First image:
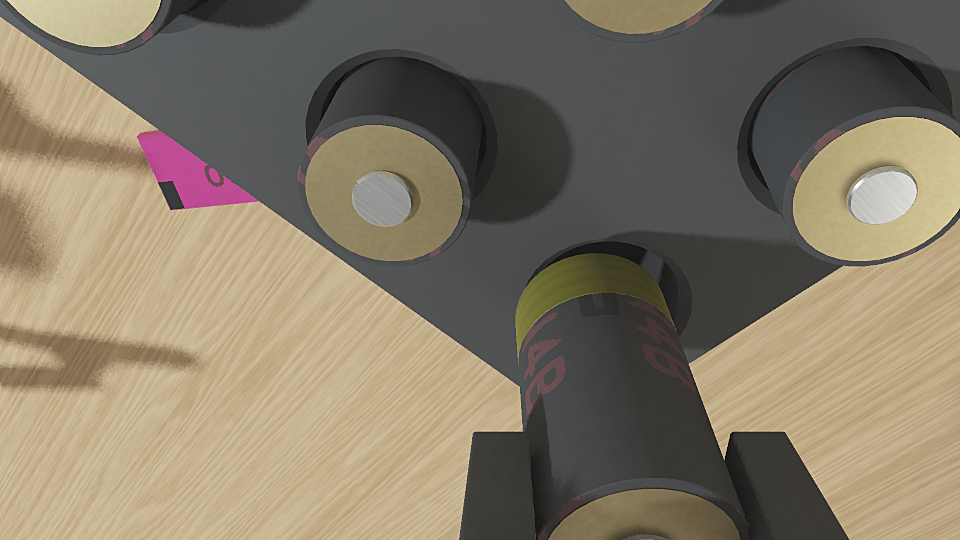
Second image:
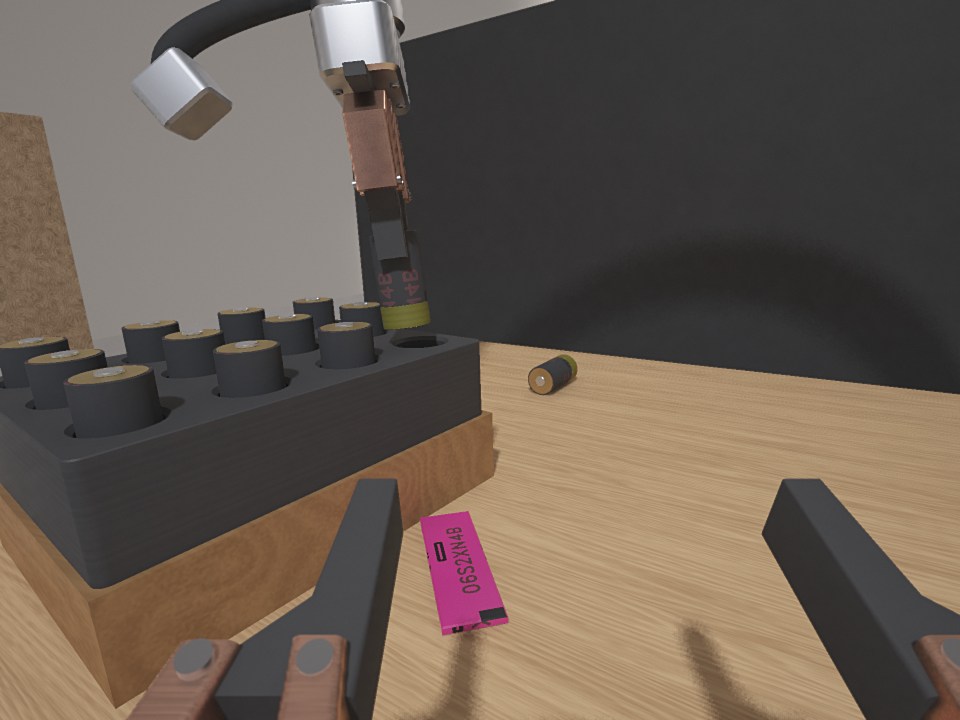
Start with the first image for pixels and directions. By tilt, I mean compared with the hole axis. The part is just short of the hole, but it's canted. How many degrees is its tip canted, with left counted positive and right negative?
+5°

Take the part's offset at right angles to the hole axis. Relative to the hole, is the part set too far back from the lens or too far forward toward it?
Too far forward toward the lens, 6.8 mm.

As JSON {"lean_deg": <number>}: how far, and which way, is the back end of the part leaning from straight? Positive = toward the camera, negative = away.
{"lean_deg": 5}

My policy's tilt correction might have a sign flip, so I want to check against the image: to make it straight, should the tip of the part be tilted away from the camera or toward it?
The tip should be tilted toward the camera.

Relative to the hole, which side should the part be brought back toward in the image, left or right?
Right

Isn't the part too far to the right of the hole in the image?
No
